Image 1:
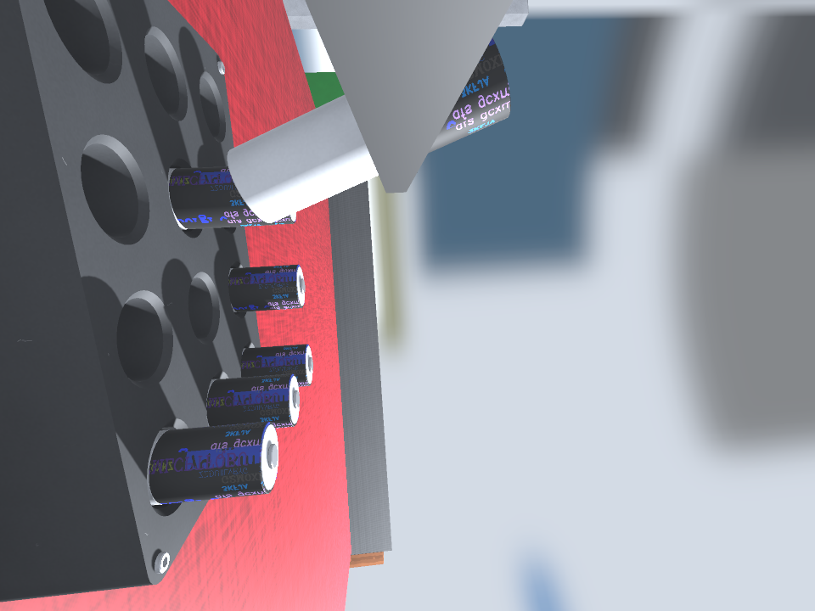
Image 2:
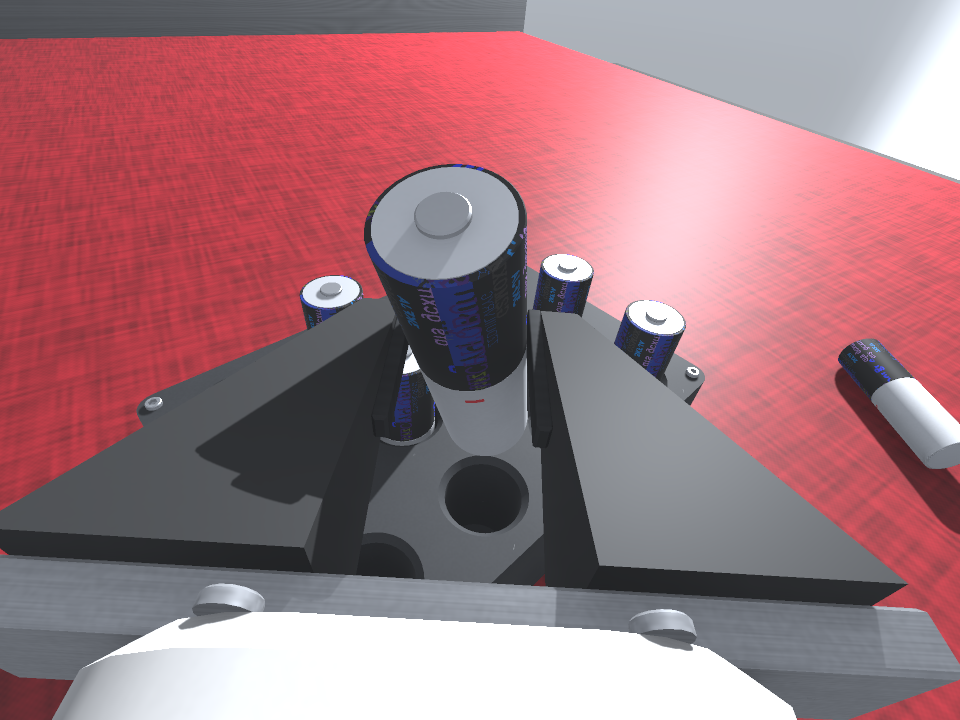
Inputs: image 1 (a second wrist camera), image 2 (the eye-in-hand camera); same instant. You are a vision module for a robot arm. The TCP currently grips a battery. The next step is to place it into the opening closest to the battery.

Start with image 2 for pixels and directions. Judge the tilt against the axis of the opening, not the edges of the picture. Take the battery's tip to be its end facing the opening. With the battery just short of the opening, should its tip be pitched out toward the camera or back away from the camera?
Out toward the camera
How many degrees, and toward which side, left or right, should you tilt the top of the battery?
7 degrees, right
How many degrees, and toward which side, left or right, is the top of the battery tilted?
7 degrees, left
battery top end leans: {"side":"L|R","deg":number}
{"side":"L","deg":7}
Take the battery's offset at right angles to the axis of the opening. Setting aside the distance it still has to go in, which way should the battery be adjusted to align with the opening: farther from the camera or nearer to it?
Nearer
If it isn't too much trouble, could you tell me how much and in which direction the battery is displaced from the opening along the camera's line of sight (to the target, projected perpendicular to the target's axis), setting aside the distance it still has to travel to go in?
1.9 mm away from the camera
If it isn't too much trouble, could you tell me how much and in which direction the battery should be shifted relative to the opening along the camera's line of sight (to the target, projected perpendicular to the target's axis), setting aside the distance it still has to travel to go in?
1.9 mm toward the camera
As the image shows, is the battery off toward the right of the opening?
No
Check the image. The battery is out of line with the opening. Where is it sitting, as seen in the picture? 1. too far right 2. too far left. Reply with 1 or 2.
2
